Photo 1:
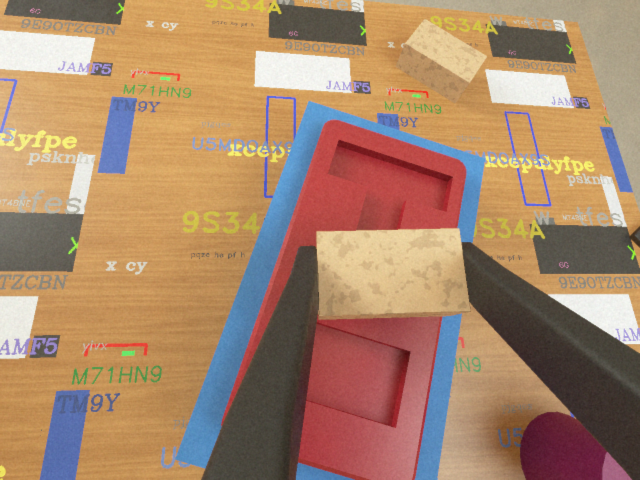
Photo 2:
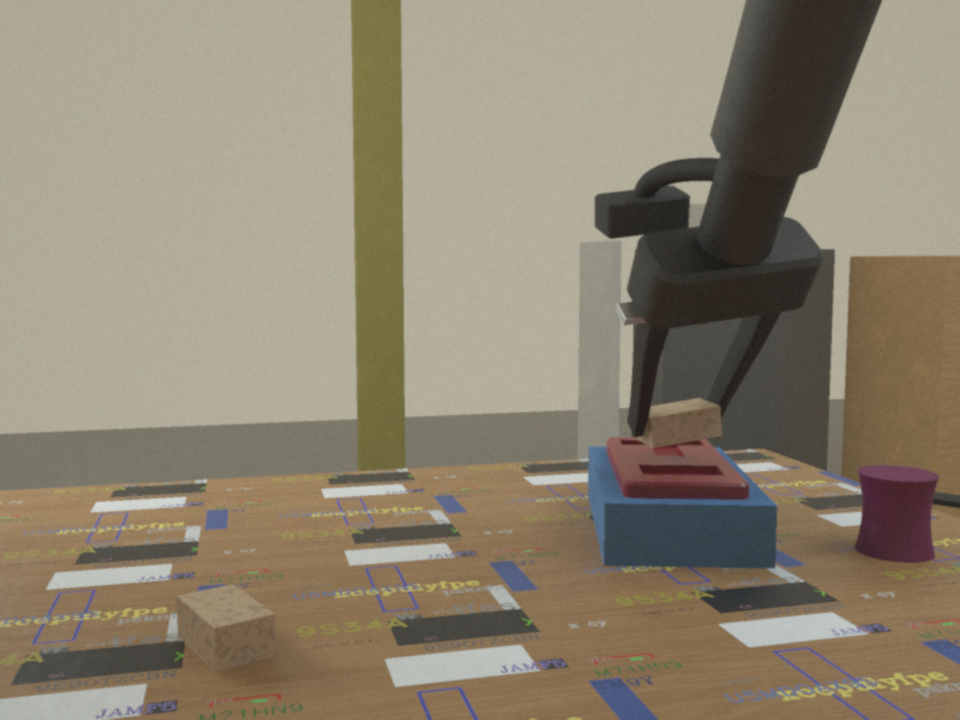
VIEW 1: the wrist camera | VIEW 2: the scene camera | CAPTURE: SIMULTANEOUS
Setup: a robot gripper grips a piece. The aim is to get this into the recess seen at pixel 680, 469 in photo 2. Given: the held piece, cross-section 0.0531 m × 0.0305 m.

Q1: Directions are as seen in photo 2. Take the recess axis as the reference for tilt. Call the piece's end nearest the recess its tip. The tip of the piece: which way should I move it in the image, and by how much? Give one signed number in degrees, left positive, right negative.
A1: 5°
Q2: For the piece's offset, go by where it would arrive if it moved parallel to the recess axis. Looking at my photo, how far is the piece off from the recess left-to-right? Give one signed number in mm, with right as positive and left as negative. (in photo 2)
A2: -2.2 mm
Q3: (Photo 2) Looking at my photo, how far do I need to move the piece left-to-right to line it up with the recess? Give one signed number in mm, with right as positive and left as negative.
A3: +2.2 mm
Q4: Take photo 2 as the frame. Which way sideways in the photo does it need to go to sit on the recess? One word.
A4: right
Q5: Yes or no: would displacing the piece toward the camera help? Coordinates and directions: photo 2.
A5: Yes
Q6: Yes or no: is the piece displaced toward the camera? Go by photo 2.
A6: No
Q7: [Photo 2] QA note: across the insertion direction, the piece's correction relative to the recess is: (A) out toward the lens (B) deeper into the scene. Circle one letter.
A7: A
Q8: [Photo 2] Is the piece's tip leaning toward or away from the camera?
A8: It's leaning away from the camera.
